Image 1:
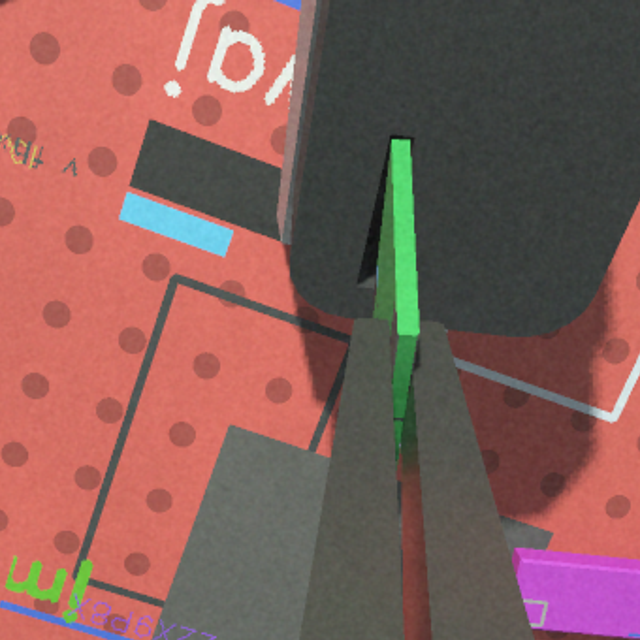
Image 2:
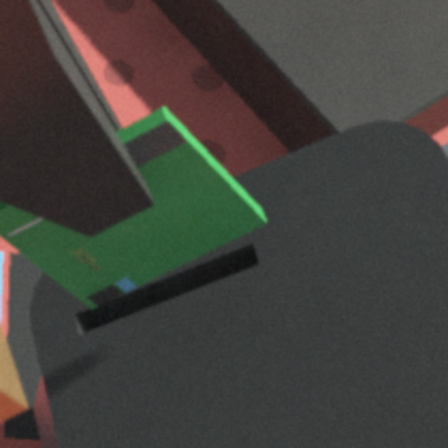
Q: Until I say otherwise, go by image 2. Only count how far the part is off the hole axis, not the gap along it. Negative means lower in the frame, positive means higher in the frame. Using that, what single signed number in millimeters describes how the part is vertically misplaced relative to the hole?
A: +0.8 mm

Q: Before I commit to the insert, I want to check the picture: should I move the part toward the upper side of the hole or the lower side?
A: Move it toward the lower side in the picture.

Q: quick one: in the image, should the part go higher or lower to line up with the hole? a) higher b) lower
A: b

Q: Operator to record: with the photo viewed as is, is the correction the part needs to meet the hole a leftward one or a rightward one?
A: Leftward

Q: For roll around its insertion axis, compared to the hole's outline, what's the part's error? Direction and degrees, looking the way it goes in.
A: Counterclockwise 5.3°

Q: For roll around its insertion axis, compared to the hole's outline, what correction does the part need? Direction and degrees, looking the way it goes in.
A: Clockwise 5.3°

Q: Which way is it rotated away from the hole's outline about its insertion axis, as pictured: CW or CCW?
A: CCW
